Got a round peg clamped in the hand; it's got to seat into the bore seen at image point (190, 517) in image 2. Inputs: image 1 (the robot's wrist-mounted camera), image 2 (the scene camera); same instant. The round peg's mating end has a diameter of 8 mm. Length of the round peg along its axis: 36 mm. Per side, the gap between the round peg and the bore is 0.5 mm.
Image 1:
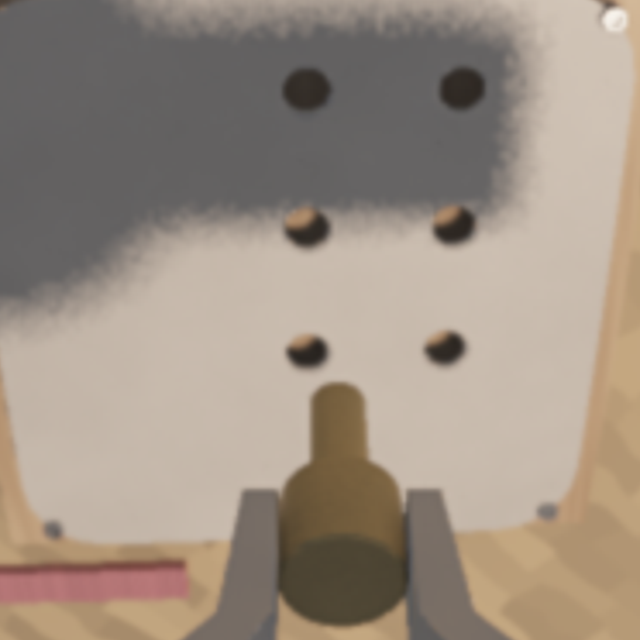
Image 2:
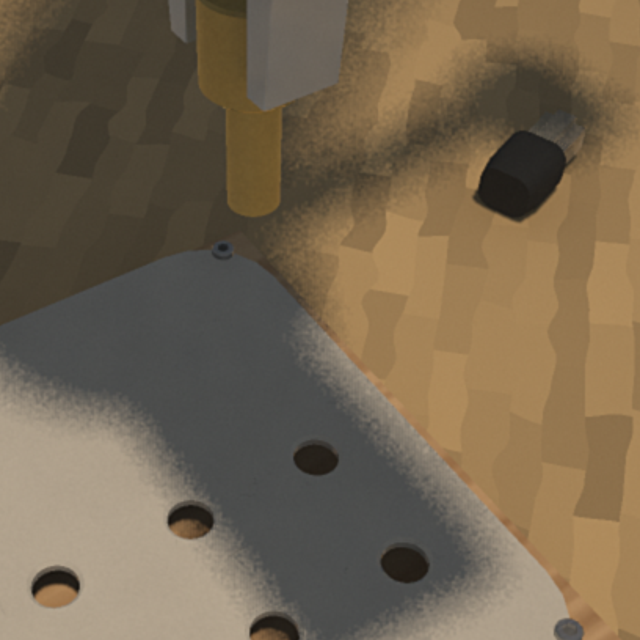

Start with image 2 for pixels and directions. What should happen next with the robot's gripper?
Swing the round peg's rear end 3° to the near side, pivoting on its tip. Move the round peg 9.6 mm left and 5.7 mm to the near side. Then slide it straight in.
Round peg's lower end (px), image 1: [337, 404]
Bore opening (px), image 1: [307, 230]
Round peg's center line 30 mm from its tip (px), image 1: [342, 551]
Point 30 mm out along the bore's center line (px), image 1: [316, 310]
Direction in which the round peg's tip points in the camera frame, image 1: [0.00, -0.62, 0.78]
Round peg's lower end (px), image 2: [253, 199]
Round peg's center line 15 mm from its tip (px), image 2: [253, 116]
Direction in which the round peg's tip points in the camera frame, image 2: [0.04, 0.69, 0.72]
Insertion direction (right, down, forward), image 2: [0.01, 0.66, 0.75]
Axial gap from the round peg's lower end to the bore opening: 73.9 mm
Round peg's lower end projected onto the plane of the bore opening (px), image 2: [241, 493]
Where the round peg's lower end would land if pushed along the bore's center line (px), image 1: [309, 179]
